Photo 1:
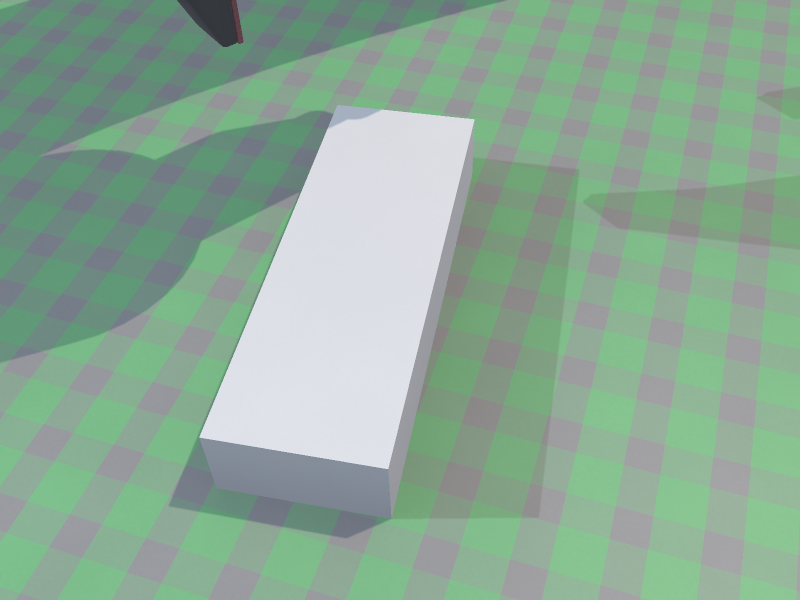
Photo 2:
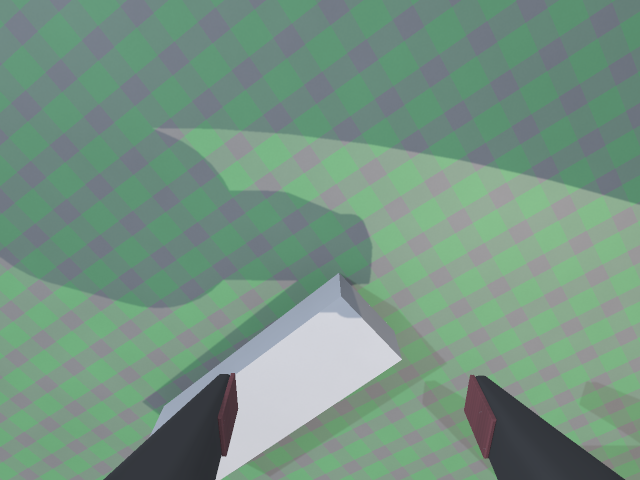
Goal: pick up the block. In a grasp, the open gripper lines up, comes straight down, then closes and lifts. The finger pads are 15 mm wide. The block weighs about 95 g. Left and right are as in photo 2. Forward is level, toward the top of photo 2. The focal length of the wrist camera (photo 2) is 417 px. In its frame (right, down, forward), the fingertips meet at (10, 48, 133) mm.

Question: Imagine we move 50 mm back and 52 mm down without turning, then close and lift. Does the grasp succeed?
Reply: No.

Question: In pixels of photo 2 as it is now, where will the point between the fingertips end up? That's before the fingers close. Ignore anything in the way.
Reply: (342, 396)

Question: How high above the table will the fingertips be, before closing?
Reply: 13 mm

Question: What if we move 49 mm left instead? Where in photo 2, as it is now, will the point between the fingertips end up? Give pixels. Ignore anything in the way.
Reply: (196, 391)

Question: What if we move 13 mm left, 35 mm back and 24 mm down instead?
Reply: (313, 417)
